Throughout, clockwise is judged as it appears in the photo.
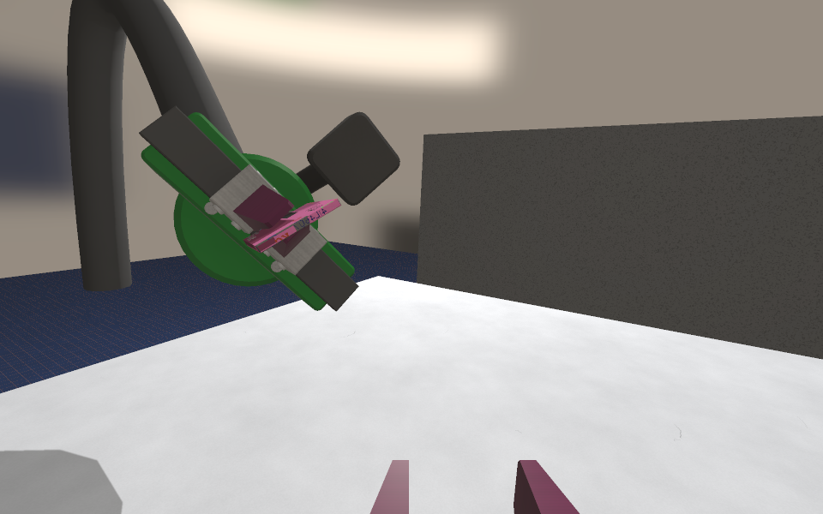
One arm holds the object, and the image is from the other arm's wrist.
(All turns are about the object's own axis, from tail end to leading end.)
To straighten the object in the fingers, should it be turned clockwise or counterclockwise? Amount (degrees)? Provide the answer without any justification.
Counterclockwise, 14°
